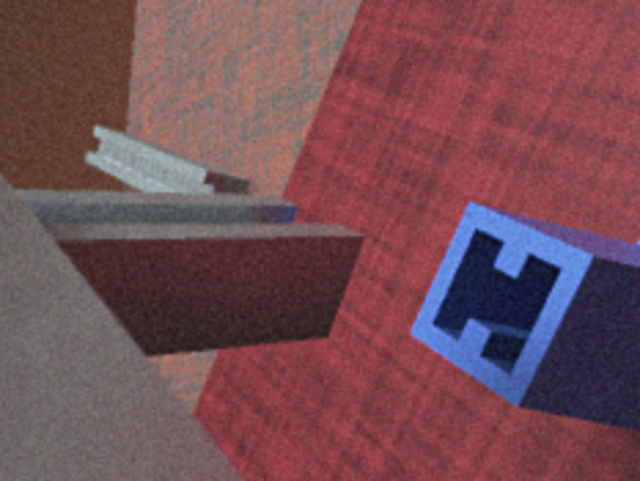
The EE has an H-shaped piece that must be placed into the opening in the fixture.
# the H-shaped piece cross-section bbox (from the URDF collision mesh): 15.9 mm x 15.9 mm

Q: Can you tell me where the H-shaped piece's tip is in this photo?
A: [301, 264]
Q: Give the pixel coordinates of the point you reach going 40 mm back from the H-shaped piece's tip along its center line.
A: [97, 272]
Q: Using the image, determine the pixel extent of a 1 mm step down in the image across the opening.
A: 6.2
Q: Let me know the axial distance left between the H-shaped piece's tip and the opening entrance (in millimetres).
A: 37 mm
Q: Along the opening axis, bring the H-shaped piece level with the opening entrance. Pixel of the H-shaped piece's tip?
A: [505, 310]
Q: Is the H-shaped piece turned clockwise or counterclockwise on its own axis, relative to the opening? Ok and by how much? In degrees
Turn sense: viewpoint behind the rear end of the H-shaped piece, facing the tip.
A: Clockwise, 1°
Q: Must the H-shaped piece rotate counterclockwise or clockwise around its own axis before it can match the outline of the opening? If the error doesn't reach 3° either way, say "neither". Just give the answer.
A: neither
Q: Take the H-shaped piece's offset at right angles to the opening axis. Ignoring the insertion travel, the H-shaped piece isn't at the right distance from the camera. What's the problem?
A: It's too close to the camera.
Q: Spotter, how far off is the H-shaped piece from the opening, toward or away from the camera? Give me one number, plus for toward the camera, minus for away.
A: +3 mm
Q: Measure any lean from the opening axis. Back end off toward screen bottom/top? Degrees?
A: Toward screen bottom, 9°
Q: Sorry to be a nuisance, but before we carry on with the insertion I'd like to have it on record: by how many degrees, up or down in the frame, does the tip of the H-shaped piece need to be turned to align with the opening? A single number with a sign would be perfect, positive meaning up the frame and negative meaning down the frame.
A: -9°
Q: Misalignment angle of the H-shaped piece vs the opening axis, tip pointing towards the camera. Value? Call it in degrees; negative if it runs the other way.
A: -19
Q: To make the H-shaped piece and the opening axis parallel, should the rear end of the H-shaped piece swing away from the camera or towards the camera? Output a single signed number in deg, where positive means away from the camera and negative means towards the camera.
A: 19
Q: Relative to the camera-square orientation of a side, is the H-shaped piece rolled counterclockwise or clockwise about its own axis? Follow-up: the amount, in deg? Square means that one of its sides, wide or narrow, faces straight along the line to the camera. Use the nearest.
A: Clockwise, 26°
